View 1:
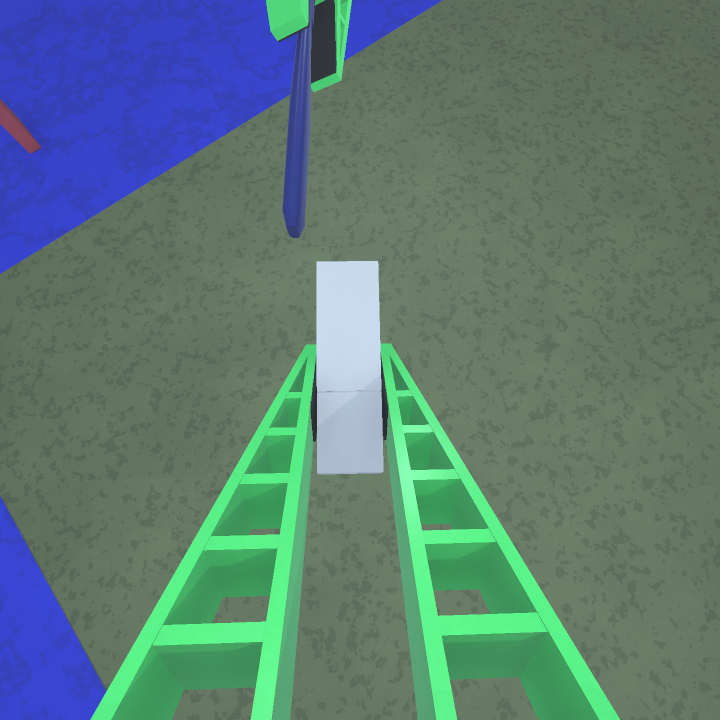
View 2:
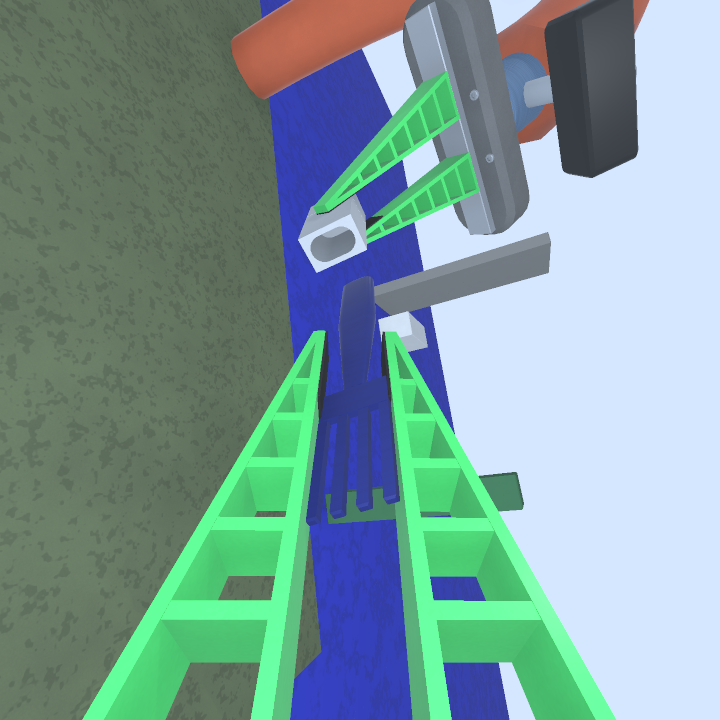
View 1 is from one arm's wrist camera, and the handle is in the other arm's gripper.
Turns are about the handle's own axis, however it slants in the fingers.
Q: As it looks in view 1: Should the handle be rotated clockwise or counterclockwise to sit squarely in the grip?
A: Counterclockwise
